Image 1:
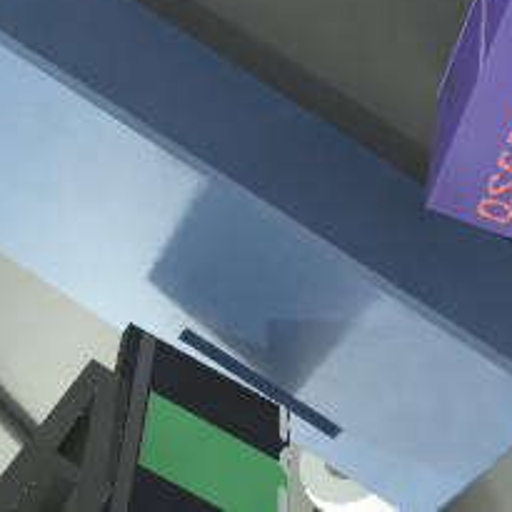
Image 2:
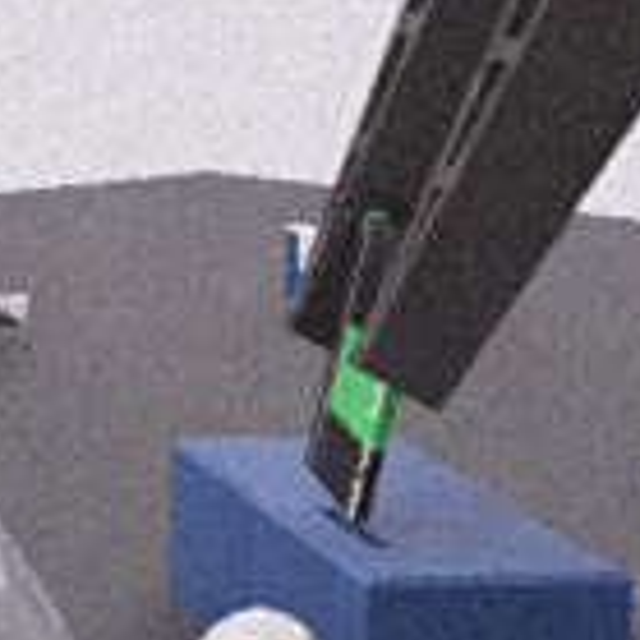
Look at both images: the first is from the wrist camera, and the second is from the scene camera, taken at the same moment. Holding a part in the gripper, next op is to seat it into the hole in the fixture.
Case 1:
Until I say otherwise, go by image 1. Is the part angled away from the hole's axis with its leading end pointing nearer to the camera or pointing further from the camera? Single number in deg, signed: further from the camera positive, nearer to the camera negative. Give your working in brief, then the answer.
If it were straight, the part would be seen about 50° from end-on
It's seen about 43° from end-on
Its rear end leans 50 - 43 = 7° nearer to the camera, so its leading end points further from the camera
=> 7
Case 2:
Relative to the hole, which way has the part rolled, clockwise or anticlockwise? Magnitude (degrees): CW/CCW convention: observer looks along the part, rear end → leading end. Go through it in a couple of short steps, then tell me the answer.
Across its leading end, its midline runs from (126, 326) to (284, 414)
Matched to the hole, that would run from (125, 327) to (285, 413)
So it's rolled about 1° clockwise
=> Clockwise, 1°
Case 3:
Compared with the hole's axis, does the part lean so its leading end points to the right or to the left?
Left
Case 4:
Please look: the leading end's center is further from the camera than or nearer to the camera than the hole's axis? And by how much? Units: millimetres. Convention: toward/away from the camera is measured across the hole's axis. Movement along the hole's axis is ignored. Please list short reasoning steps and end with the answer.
Image 1: leading end at (206, 370), hole at (260, 383)
Image 2: leading end at (334, 494), hole at (353, 527)
Let g be the gap along the axis, d the offset away from image 1's camera, and s the offset to the right in image 1
s ≈ -7.1 mm
In image 1 it looks 0.6 mm out along the axis: 0.77 g + 0.64 d + 0.02 s = 0.6
In image 2 it looks 3.9 mm out along the axis: 0.98 g - 0.11 d - 0.15 s = 3.9
Solving: g = 2.7 mm, d = -2.0 mm
=> Nearer, 2.0 mm
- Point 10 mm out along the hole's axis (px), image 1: (243, 451)
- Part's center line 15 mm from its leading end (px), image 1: (196, 470)
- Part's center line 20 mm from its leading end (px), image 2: (374, 333)
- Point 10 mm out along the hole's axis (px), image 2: (357, 444)
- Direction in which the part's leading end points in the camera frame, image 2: [-0.22, 0.88, 0.41]
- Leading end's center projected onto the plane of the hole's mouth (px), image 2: (333, 516)
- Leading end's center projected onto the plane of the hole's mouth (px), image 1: (211, 354)
